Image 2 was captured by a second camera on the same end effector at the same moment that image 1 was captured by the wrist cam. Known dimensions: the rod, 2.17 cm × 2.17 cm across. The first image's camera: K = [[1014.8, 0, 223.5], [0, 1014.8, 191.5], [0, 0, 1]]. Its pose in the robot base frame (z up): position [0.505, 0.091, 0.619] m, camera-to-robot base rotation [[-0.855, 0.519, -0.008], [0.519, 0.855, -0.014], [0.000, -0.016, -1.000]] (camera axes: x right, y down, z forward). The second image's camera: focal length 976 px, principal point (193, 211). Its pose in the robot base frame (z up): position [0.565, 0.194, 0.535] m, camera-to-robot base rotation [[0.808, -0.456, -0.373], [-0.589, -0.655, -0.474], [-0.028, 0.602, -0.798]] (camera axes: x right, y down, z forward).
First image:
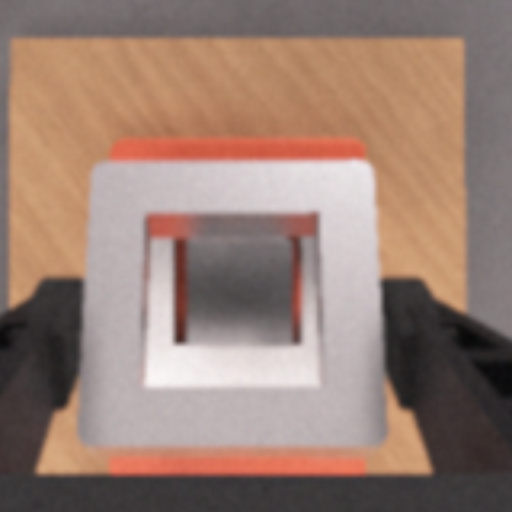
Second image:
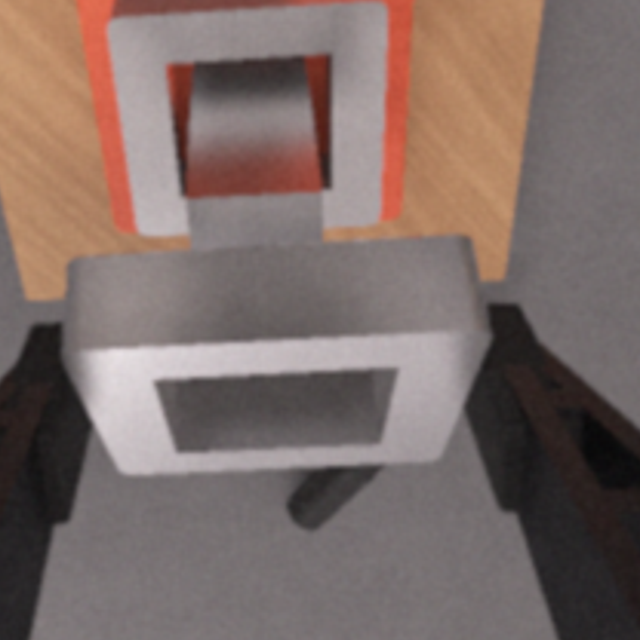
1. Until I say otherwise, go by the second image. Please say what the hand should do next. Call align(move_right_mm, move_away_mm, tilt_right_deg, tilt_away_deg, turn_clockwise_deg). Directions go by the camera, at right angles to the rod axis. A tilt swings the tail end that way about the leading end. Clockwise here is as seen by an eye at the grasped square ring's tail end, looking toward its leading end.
align(-1.6, 2.3, -1, -22, 0)
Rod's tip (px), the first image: (239, 294)
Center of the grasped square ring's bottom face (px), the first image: (232, 316)
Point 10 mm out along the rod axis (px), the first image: (240, 298)
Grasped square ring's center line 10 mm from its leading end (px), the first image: (232, 301)
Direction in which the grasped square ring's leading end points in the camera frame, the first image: [0.02, 0.38, 0.92]
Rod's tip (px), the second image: (256, 248)
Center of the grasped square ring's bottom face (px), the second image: (270, 328)
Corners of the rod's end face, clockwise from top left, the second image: (185, 199), (322, 192), (323, 294), (196, 299)
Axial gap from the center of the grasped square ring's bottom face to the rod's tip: 21.5 mm
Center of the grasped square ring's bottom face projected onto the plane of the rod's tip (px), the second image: (266, 237)
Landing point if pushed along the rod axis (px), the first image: (231, 305)
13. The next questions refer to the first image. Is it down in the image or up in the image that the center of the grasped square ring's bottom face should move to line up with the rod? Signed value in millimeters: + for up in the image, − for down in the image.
+2.3
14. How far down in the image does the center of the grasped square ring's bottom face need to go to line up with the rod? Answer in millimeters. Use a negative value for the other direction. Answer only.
-2.3
